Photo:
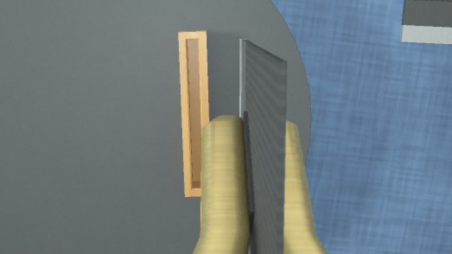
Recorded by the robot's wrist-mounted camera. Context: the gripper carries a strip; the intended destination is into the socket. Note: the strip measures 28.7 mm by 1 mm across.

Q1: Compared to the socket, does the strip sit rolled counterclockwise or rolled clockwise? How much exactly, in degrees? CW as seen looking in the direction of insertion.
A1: Clockwise, 2°
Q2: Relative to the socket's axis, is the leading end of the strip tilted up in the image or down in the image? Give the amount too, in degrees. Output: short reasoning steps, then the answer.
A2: Leading end at (242, 118)
30 mm back along its center line: (262, 178)
If it were straight, that would be at (267, 182)
The difference has a component of 4.0 px up in the image
At about 8.54 px/mm, that's 4.0 / 8.54 = 0.5 mm
Its back end leans asin(0.5 / 30) = 1° that way, so its leading end points down in the image
So: Down, 1°
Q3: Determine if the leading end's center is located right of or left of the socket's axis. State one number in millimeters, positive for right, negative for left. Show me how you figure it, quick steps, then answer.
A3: Leading end at (242, 118), socket at (195, 116)
Gap along the axis ≈ 7.1 mm
Pushed straight in, it lands at (238, 109)
Its miss has a component of 43.6 px right
Scale that way ≈ 5.1 px/mm
Offset = 43.6 / 5.1 = 8.5 mm
So: 8.5
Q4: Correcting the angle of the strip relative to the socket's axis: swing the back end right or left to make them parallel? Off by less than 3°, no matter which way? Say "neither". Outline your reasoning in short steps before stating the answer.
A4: Leading end at (242, 118)
30 mm back along its center line: (262, 178)
If it were straight, that would be at (267, 182)
The difference has a component of 4.8 px left
At about 8.87 px/mm, that's 4.8 / 8.87 = 0.5 mm
Its back end leans asin(0.5 / 30) = 1° that way, so its leading end points right
So: neither
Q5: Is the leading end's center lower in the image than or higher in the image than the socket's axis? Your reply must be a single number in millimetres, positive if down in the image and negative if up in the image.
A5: -1.2
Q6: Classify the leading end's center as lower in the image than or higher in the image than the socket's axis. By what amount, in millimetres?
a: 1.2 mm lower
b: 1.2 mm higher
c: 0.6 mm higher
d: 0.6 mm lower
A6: b
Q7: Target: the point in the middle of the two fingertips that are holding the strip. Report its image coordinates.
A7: (248, 125)
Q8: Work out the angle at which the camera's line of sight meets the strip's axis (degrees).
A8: 14°
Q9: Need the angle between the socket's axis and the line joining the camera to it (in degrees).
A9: 13°
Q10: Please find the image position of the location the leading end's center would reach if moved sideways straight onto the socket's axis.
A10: (194, 125)
